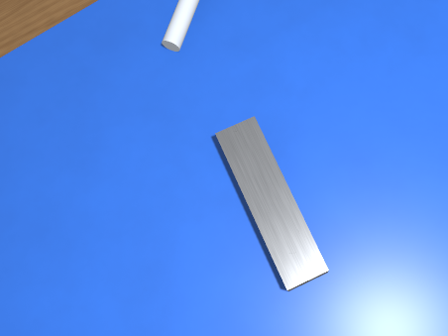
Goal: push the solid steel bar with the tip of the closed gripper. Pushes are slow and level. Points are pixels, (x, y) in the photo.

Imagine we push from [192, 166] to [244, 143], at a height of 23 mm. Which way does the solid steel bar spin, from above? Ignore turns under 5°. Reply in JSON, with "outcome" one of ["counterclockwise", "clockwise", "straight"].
{"outcome": "clockwise"}
